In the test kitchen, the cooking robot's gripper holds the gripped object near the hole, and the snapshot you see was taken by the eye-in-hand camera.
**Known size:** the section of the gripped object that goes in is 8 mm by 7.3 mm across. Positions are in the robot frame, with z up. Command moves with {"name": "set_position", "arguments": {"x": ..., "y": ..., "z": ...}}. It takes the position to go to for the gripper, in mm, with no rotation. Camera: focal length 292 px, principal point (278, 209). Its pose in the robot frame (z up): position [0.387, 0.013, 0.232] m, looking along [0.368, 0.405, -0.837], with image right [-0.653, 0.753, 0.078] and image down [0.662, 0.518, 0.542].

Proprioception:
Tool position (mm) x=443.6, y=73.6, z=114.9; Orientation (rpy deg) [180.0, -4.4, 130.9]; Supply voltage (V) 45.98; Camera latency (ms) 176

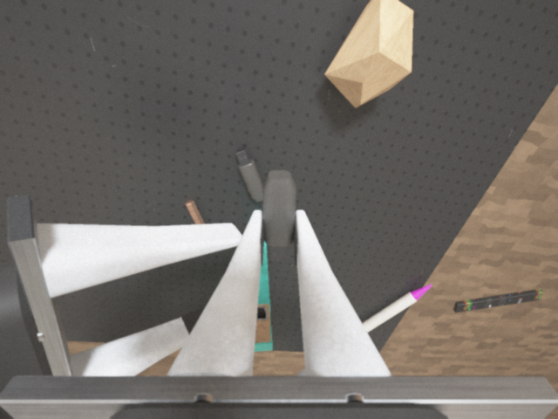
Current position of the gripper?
x=443.6, y=73.6, z=114.9
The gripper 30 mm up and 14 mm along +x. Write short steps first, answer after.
Now at x=443.6, y=73.6, z=114.9
Move by x=14.0, y=0.0, z=30.0
x: 443.6 + 14.0 = 457.6
y: 73.6 + 0.0 = 73.6
z: 114.9 + 30.0 = 144.9
Final answer: {"name": "set_position", "arguments": {"x": 457.6, "y": 73.6, "z": 144.9}}
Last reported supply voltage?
45.98 V
